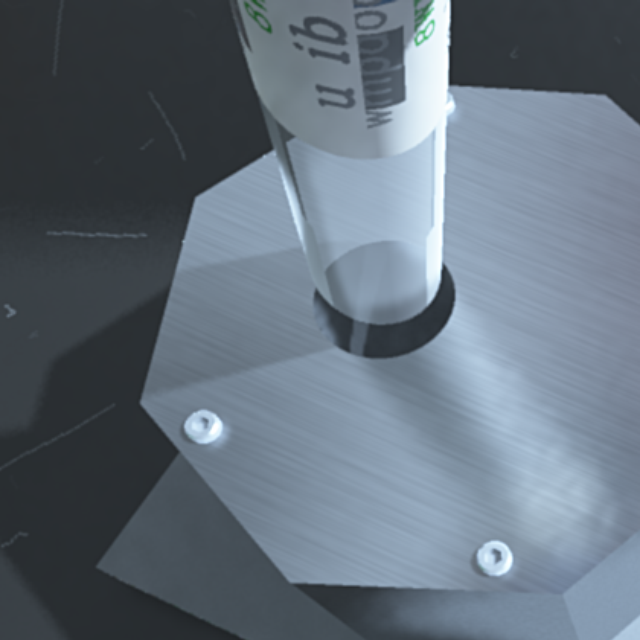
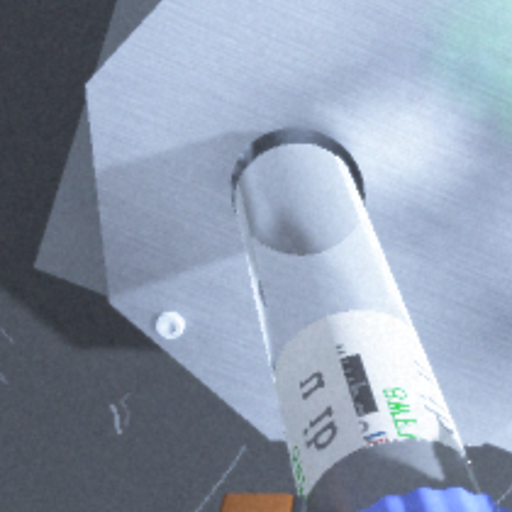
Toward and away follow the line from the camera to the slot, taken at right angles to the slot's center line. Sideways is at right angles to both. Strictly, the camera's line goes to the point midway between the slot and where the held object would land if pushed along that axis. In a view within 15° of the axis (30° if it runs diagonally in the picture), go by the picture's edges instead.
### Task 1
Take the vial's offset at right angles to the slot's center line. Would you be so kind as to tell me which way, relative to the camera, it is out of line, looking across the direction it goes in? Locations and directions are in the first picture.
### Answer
Away from the camera
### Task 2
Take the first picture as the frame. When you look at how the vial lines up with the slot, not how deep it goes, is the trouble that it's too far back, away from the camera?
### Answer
Yes
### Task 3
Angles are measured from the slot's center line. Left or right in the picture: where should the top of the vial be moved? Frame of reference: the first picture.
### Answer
Left
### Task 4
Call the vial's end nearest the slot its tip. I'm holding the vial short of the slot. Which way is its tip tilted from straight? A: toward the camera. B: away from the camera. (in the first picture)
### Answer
B
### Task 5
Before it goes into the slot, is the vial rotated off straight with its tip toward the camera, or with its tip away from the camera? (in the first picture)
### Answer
It's rotated with its tip away from the camera.
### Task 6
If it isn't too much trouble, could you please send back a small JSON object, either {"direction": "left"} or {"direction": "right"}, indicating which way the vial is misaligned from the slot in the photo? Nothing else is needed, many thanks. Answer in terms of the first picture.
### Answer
{"direction": "right"}
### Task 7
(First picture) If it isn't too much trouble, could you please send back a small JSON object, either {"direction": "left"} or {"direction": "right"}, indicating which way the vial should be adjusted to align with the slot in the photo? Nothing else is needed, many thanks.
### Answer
{"direction": "left"}
